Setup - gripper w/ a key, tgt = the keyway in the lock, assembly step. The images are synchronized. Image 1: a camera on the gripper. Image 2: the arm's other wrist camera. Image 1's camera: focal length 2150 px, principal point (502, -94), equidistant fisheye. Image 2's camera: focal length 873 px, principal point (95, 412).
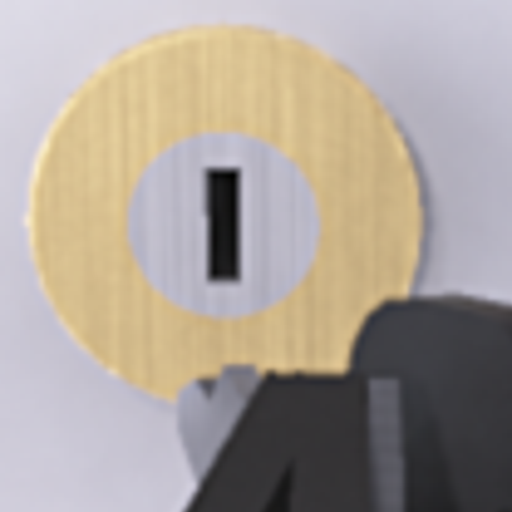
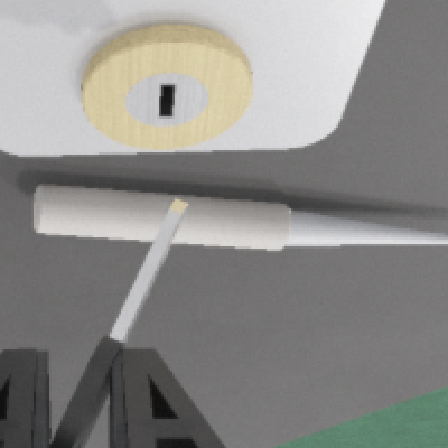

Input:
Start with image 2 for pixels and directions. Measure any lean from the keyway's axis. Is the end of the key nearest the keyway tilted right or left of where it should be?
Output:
right
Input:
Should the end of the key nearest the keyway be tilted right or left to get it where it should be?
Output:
left
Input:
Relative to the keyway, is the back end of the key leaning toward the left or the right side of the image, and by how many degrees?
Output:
Toward the left side, 27 degrees
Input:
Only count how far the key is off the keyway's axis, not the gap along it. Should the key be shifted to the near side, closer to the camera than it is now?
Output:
No
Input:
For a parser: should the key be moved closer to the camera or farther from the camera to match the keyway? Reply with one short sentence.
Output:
It should be moved farther from the camera.
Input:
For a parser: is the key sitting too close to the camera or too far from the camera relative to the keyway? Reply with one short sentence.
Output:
It is too close to the camera.
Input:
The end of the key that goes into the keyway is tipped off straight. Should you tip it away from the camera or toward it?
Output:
away
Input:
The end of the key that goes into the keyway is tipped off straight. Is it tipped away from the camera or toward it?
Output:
toward
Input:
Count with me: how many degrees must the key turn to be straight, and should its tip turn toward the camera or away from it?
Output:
8 degrees, away from the camera.
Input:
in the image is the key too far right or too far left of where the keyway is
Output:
too far right
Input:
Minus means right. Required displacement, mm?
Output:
1.6 mm
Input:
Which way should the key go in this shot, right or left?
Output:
It should go left.
